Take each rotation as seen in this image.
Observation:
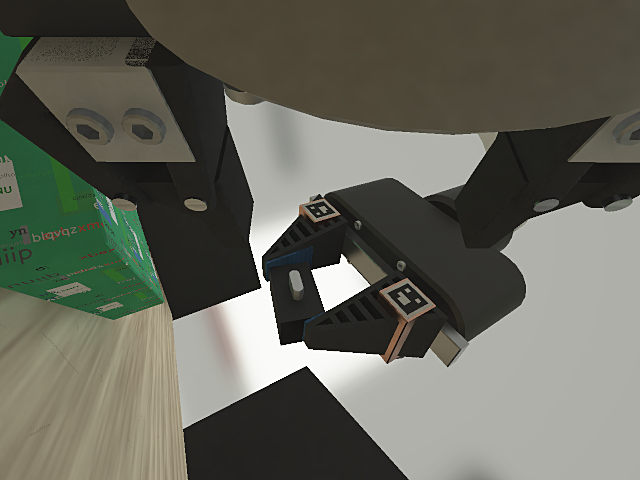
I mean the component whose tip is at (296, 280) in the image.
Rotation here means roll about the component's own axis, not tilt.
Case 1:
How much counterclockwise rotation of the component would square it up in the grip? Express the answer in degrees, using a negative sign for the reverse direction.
17
